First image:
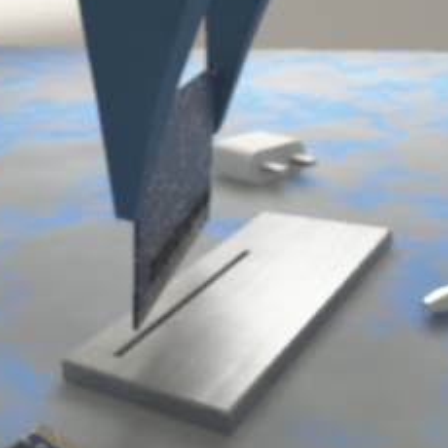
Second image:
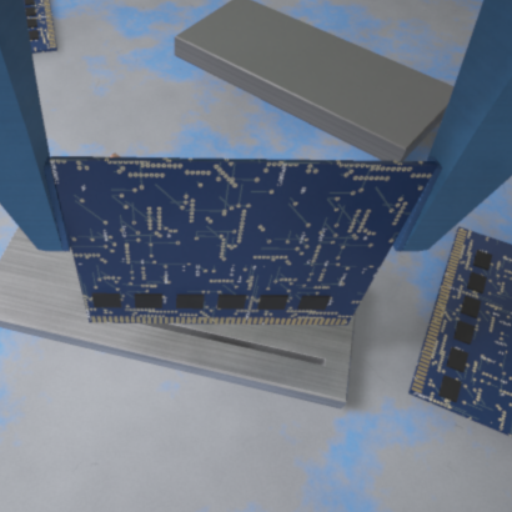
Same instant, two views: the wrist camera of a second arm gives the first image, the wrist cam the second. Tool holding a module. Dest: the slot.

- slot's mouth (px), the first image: x=190, y=296
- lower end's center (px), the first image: x=177, y=266
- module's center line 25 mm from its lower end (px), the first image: x=179, y=199
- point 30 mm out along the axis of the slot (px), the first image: x=186, y=218
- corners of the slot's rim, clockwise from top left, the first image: x=114, y=353, x=243, y=251, x=250, y=252, x=121, y=355
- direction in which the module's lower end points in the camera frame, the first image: [0.01, 0.96, 0.28]
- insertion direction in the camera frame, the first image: [0.09, 0.97, 0.22]
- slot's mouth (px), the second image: x=203, y=334
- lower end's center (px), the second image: x=218, y=322
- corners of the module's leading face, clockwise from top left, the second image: x=96, y=319, x=340, y=322, x=340, y=325, x=95, y=323
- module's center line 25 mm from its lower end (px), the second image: x=226, y=274
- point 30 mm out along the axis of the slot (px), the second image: x=208, y=288
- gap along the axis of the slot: 14 mm
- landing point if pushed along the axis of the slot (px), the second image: x=215, y=341
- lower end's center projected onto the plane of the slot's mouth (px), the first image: x=179, y=301

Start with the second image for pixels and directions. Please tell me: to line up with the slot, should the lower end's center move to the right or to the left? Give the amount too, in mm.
5 mm left

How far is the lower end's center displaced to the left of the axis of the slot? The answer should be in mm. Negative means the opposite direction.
-5

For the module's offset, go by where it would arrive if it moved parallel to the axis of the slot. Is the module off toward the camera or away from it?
toward

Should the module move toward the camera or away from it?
away

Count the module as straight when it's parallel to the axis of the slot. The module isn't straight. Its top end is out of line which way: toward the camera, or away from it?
away

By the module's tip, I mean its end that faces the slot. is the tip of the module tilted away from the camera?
no

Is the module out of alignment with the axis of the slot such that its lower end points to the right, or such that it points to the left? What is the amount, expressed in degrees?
0 degrees

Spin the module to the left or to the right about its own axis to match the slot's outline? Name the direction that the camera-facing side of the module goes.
left

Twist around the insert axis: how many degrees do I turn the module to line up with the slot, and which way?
15°, clockwise

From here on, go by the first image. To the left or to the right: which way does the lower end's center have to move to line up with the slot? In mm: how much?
4 mm right

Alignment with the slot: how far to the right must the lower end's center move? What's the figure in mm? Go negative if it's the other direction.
+4
